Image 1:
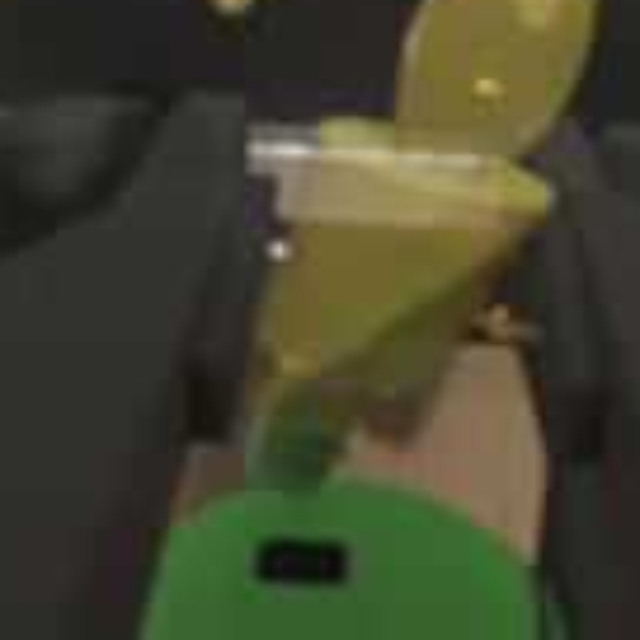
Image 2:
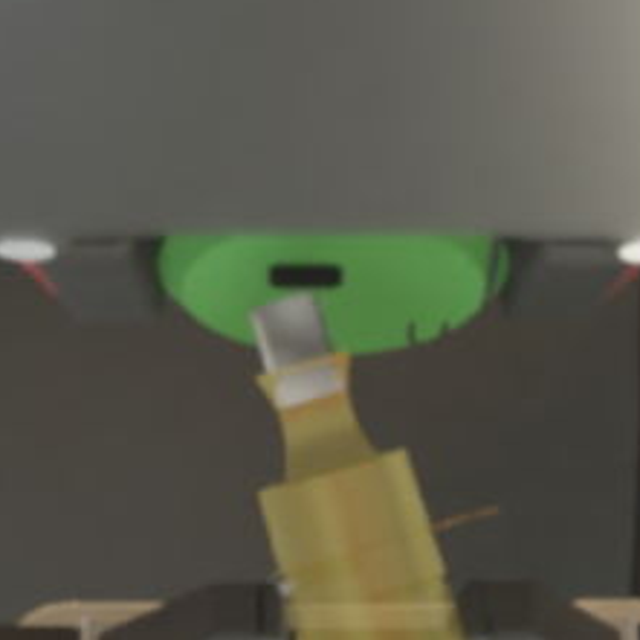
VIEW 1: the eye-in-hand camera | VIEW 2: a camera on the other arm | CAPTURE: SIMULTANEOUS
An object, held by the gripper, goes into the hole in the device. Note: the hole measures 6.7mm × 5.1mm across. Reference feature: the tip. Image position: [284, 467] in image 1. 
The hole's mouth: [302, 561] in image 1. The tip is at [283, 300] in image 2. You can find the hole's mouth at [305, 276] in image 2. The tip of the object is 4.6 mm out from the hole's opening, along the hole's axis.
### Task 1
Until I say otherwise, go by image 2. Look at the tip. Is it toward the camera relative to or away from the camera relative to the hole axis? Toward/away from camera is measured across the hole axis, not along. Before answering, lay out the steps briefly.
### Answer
Image 2: tip at [283, 300], hole at [305, 276]
Image 1: tip at [284, 467], hole at [302, 561]
Let g be the gap along the axis, d the offset away from image 2's camera, and s the offset to the right in image 2
s ≈ -1.9 mm
In image 2 it looks 2.0 mm out along the axis: 0.9 g + 0.44 d = 2.0
In image 1 it looks 6.5 mm out along the axis: 0.78 g - 0.62 d - 0.05 s = 6.5
Solving: g = 4.5 mm, d = -4.7 mm
Answer: Toward
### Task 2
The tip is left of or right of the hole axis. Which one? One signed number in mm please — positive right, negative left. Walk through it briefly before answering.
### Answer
Tip at [283, 300], hole at [305, 276]
Gap along the axis ≈ 4.6 mm
Pushed straight in, it lands at [283, 252]
Its miss has a component of 21.9 px left
Scale that way ≈ 11.45 px/mm
Offset = 21.9 / 11.45 = 1.9 mm
Answer: -1.9
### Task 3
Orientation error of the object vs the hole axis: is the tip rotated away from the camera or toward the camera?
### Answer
Toward
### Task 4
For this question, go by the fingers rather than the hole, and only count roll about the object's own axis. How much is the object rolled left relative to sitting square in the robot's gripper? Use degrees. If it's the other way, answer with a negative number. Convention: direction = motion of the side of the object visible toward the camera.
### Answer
-3
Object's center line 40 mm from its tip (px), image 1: [472, 92]
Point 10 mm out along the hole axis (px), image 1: [305, 441]
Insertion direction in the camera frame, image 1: [-0.05, 0.95, 0.32]
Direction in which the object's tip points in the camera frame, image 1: [-0.31, 0.70, 0.64]
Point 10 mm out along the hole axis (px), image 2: [305, 381]
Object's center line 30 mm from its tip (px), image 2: [380, 639]
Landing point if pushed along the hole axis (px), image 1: [283, 518]
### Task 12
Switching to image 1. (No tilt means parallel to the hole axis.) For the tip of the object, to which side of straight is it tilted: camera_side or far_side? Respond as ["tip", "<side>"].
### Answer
["tip", "far_side"]
